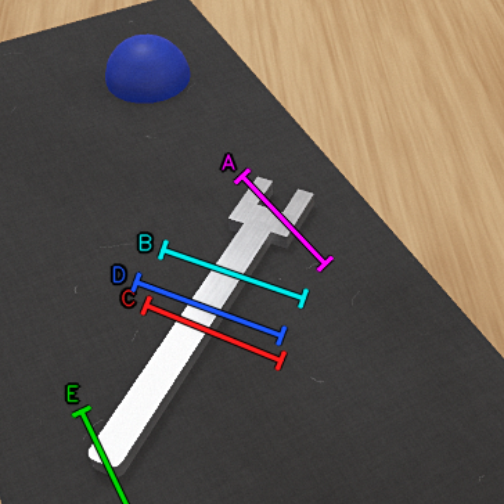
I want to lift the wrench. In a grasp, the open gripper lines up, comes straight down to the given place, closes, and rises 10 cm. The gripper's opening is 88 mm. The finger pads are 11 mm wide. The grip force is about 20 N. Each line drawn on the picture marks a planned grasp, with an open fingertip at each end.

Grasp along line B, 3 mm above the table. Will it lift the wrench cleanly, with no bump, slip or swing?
Yes.
